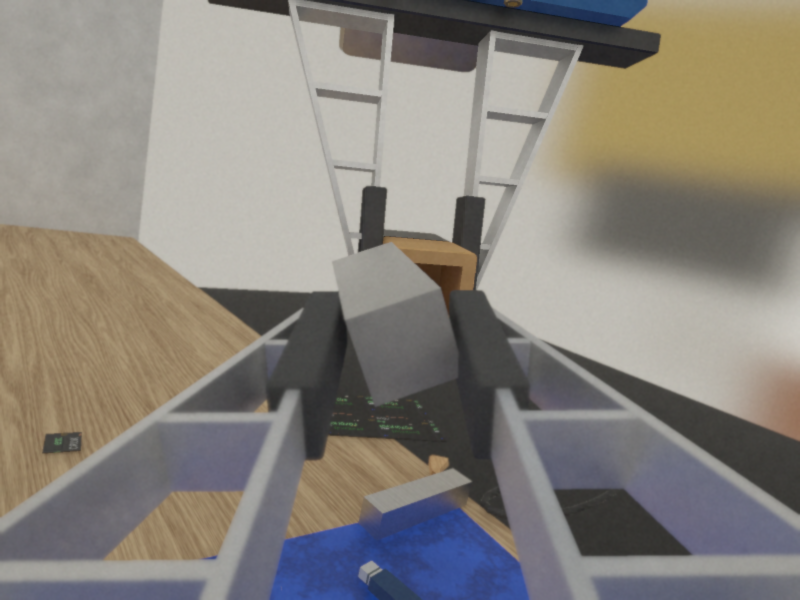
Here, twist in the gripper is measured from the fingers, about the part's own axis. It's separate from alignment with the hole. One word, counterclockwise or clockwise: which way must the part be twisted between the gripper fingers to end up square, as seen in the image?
clockwise
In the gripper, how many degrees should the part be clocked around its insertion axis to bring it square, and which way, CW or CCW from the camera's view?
16.3° CW
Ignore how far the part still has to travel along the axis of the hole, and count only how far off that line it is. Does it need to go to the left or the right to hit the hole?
right
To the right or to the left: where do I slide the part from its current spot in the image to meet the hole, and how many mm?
To the right, 17.3 mm
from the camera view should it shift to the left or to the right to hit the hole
to the right
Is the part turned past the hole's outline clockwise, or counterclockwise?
counterclockwise
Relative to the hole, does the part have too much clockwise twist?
No.
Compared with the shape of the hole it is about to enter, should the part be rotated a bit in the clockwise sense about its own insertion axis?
Yes
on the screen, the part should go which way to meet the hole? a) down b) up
a
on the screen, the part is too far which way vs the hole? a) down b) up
b
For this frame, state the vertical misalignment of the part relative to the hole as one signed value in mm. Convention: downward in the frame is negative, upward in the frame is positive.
+6.2 mm
